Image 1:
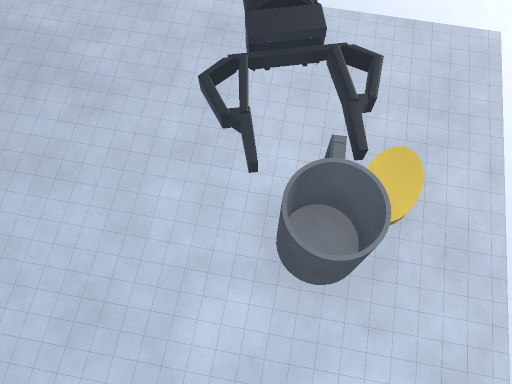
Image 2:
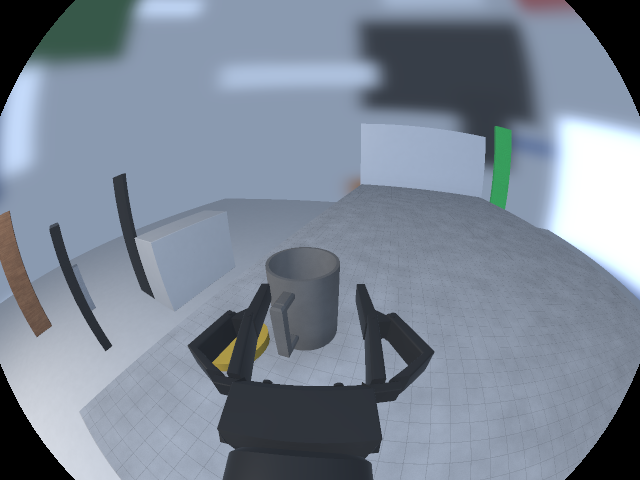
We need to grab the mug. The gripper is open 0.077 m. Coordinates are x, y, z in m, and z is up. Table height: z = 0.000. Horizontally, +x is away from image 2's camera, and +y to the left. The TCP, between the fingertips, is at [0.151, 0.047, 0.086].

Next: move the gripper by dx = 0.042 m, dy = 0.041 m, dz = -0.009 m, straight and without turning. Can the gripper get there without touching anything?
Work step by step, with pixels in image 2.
Path of the gripper's tip: [312, 292] to [276, 277]
Height above the table: 0.086 m to 0.077 m
After 0.030 m, a finger hits the mug at [332, 291].
Answer: No

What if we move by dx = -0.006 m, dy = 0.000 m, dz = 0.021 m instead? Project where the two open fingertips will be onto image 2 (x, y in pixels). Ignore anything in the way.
[266, 275] and [358, 276]

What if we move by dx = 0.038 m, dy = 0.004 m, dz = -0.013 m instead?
[275, 281] and [346, 282]

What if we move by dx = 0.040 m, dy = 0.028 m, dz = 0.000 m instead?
[253, 269] and [323, 270]
